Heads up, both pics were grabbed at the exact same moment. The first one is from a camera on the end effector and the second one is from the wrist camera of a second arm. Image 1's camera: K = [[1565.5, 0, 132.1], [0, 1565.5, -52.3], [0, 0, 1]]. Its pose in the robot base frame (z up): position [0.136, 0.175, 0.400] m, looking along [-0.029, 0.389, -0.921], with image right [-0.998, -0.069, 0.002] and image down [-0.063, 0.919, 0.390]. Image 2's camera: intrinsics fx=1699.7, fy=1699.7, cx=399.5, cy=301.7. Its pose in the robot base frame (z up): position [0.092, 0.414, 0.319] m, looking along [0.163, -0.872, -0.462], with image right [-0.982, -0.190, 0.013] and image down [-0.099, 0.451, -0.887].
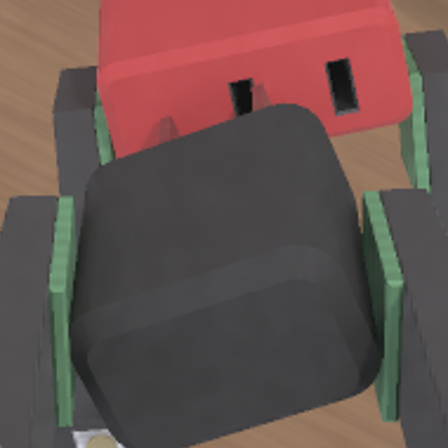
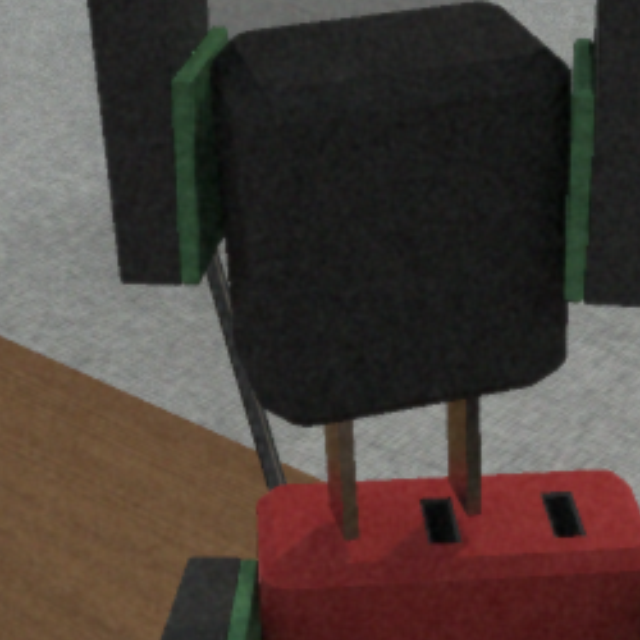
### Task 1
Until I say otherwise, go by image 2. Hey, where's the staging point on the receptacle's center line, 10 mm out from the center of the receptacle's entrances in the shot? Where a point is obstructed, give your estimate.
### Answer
x=506, y=433
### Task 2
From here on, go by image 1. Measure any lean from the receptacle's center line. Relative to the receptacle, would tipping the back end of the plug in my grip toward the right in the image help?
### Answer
Yes
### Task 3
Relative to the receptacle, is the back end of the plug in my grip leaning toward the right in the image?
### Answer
No
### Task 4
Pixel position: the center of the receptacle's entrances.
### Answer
x=294, y=97
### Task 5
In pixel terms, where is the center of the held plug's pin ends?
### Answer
x=220, y=119
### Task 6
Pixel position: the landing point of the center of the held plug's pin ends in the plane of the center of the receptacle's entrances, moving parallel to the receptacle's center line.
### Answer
x=219, y=114
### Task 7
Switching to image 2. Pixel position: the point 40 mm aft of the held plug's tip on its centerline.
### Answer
x=390, y=146
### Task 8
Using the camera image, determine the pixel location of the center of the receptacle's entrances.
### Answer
x=501, y=517
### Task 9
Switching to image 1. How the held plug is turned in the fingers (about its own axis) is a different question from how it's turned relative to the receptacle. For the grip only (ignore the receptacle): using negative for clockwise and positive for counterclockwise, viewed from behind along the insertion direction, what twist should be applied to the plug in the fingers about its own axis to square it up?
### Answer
-21.7°
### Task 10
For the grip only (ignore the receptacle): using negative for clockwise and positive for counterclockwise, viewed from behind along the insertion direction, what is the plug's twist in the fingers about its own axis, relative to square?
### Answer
21.7°
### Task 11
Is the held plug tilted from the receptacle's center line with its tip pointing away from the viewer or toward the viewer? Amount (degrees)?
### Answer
toward, 0.5 degrees
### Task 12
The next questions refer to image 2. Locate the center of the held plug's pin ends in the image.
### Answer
x=405, y=512
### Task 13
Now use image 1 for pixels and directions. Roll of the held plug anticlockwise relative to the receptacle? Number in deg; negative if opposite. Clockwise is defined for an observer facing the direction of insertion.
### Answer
+10.0
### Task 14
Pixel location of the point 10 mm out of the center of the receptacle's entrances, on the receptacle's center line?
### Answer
x=301, y=135
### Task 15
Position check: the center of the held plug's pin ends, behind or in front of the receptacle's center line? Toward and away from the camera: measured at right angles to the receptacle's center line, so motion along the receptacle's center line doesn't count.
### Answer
behind
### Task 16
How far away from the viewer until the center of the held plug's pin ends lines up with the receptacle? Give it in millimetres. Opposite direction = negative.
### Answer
-0.9
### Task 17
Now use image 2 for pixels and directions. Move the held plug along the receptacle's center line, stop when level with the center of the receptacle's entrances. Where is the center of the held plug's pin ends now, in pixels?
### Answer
x=404, y=523
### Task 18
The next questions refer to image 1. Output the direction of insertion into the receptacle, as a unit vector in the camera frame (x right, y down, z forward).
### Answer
[0.00, -0.39, 0.92]
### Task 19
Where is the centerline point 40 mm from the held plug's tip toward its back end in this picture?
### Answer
x=222, y=308
